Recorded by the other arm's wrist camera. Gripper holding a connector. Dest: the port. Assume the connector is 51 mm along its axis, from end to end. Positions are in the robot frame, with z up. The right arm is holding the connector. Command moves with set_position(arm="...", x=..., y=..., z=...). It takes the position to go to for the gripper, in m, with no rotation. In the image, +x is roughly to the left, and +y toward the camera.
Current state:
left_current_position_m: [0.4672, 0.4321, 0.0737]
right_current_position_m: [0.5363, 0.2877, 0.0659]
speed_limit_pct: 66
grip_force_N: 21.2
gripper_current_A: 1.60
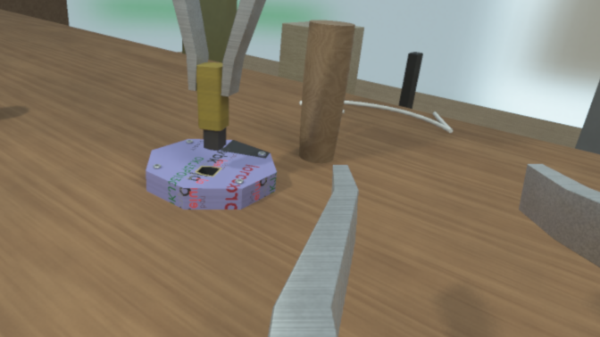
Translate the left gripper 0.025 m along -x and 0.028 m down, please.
set_position(arm="left", x=0.4422, y=0.4321, z=0.0457)
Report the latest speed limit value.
66%
